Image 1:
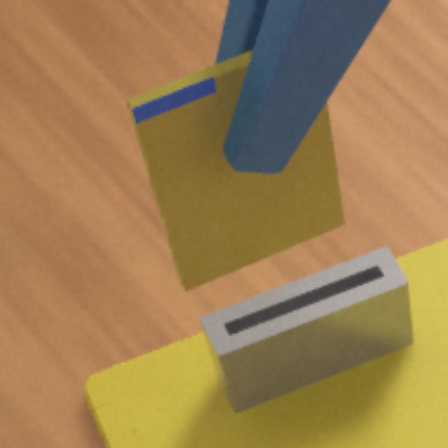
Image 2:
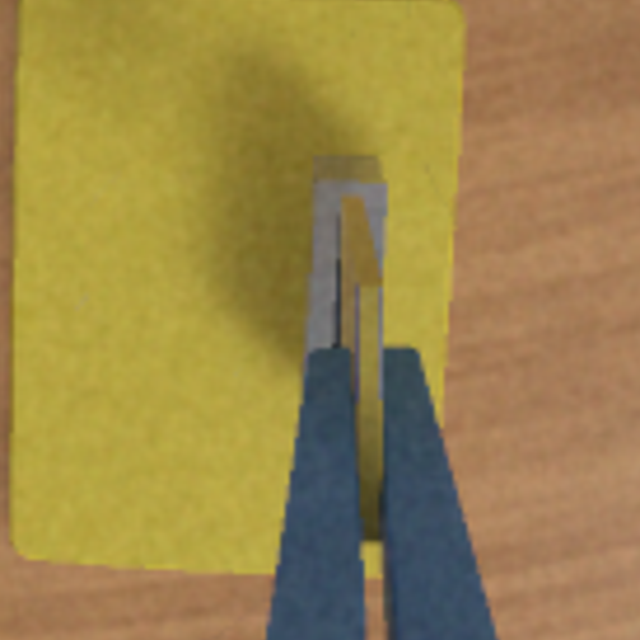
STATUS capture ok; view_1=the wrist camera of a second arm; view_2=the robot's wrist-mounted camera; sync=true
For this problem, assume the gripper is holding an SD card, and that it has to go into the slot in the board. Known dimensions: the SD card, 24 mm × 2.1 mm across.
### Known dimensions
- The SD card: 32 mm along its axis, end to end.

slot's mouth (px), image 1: (304, 300)
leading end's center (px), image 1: (263, 253)
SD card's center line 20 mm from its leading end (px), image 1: (239, 143)
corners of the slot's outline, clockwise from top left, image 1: (223, 324), (378, 265), (384, 276), (229, 335)
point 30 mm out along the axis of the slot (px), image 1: (274, 143)
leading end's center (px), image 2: (351, 305)
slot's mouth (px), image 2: (345, 311)
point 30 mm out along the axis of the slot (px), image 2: (360, 408)
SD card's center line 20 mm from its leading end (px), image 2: (362, 371)
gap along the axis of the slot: 0.0122 m
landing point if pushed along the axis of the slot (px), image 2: (346, 272)
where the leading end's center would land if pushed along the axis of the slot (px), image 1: (276, 311)
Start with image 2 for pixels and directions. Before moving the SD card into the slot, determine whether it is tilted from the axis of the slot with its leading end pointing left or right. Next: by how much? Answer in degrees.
0 degrees
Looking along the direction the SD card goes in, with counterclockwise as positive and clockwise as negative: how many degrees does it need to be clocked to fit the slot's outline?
-3°
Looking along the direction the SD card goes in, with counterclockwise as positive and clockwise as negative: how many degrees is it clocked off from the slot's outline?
3°
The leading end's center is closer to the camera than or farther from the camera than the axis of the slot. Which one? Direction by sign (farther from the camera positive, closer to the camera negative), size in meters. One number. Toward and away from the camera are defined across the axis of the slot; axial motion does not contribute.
-0.0044
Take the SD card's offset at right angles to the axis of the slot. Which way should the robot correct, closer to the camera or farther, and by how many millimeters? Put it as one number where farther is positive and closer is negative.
+4.4 mm
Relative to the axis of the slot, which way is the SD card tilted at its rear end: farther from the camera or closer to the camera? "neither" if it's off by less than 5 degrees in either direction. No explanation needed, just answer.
neither
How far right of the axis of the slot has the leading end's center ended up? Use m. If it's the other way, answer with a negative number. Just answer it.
0.0007
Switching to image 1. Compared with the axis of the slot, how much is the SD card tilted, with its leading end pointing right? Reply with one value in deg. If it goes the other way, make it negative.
0
